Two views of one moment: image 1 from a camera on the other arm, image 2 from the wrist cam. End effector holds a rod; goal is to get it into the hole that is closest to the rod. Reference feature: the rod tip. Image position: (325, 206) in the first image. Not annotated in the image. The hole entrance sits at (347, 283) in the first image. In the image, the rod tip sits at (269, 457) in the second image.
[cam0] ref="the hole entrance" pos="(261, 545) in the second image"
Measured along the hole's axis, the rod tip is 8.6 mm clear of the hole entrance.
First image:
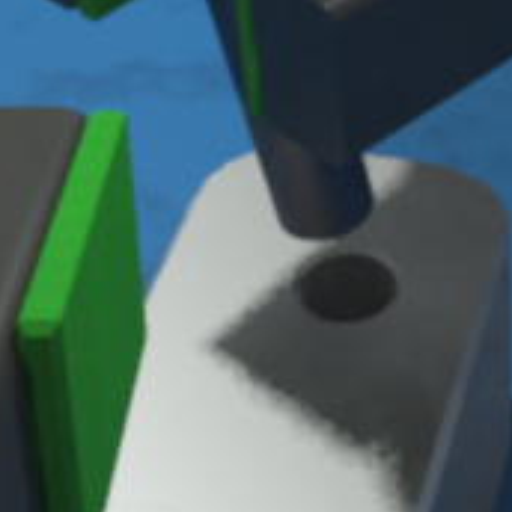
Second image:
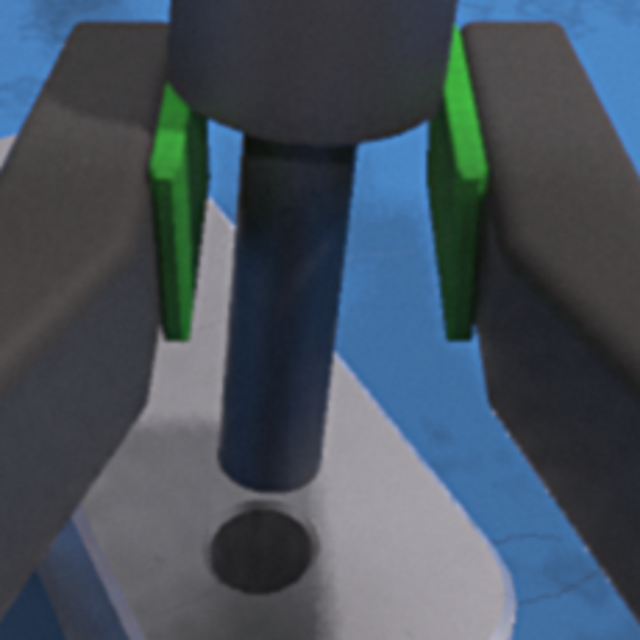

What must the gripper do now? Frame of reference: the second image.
Tilt the rod's tail end 6 degrees to the left and 6 degrees nearer to the camera, pivoting on its lower end. Move the rod 0.0008 m to the left and 0.0008 m nearer to the camera. Then guide it straight in.
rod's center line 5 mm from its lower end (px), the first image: (311, 159)
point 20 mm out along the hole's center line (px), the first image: (330, 92)
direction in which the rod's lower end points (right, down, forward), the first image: [0.17, 0.73, 0.66]
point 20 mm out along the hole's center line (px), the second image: (254, 349)
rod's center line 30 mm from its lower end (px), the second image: (304, 92)
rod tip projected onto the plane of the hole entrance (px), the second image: (271, 536)
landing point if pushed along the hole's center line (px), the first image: (333, 284)
